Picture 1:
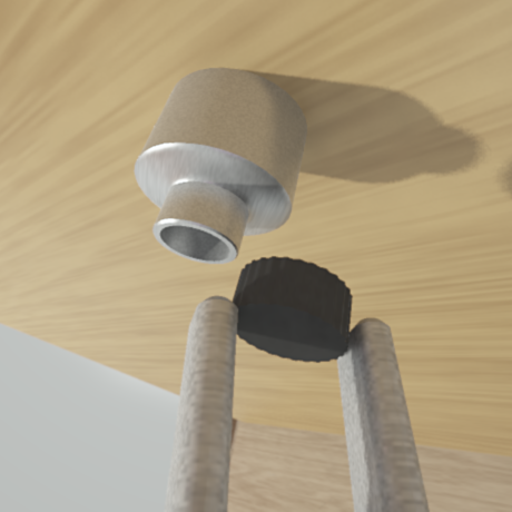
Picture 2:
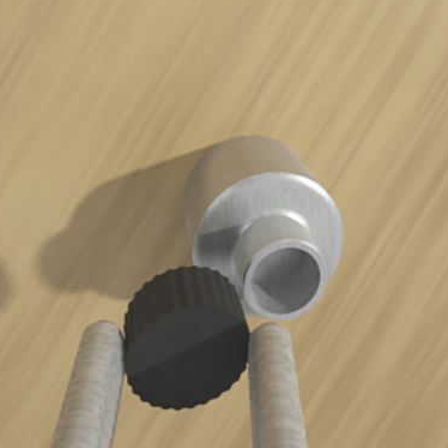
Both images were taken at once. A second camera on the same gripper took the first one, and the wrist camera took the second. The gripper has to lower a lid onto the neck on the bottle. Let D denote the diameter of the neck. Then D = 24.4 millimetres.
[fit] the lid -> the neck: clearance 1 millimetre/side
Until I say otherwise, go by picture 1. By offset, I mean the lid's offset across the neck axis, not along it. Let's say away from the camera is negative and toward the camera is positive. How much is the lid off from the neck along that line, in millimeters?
-0.9 mm
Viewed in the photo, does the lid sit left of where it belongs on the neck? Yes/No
No
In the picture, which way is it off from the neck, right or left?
right
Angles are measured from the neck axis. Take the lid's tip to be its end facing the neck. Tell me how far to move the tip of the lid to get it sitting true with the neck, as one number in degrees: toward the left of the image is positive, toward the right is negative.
2°
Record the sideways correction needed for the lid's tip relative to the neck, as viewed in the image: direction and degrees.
Left, 2°
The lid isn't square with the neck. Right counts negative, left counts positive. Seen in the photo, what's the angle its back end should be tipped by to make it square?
-2°
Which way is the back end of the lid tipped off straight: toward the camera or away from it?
The back end is tipped toward the camera.
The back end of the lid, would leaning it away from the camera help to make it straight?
Yes
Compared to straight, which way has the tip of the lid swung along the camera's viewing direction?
Away from the camera
